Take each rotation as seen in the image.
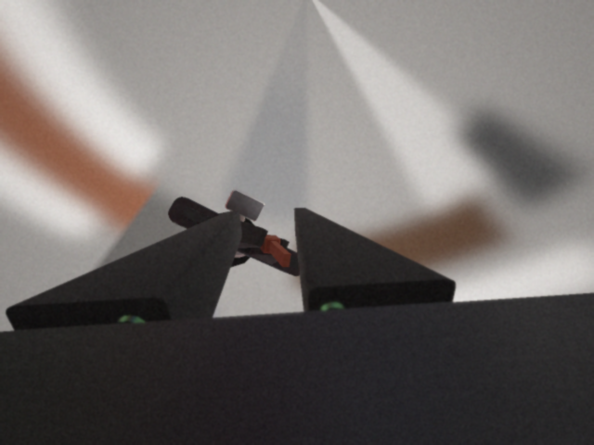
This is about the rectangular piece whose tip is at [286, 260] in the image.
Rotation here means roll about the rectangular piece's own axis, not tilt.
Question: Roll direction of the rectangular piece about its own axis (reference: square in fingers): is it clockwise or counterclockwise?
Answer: Counterclockwise

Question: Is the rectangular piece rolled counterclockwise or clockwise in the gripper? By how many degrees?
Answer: Counterclockwise, 22°
